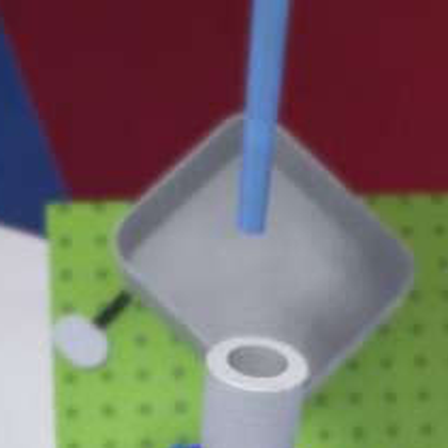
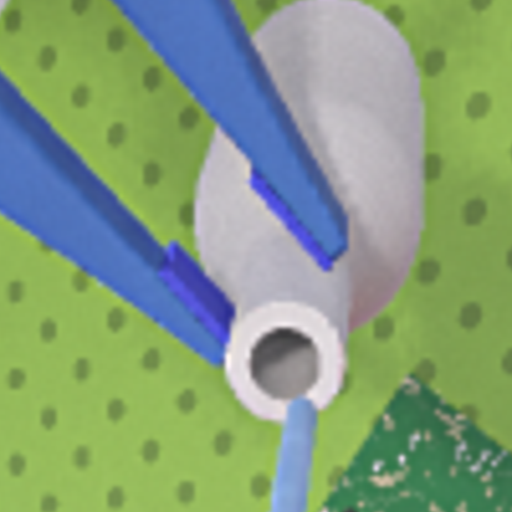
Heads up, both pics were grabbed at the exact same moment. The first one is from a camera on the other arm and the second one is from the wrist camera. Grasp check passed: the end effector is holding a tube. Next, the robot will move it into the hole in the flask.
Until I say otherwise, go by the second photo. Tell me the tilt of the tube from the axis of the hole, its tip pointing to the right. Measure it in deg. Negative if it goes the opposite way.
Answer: 0
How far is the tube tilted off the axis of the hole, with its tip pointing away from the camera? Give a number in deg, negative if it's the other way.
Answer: +1
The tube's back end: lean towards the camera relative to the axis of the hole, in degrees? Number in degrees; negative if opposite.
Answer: +1
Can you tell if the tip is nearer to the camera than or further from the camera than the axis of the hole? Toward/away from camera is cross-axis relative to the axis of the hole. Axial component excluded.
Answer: Nearer
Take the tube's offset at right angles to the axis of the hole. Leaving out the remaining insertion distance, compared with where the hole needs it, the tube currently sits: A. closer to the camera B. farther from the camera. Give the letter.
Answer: A
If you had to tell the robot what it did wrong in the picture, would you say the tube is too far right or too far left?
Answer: I'd say it's too far right.
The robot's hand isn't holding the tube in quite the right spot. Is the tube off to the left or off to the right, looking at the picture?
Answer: It's off to the right.
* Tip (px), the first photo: (250, 229)
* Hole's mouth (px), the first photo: (257, 360)
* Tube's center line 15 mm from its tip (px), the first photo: (261, 114)
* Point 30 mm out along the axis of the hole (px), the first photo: (281, 167)
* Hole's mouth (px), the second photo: (285, 364)
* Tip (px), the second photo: (301, 413)
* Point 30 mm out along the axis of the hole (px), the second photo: (271, 451)
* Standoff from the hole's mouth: 21 mm
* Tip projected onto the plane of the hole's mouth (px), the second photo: (309, 355)
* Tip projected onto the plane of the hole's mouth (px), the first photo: (238, 354)
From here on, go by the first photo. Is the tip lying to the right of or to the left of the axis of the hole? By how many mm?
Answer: 3 mm left
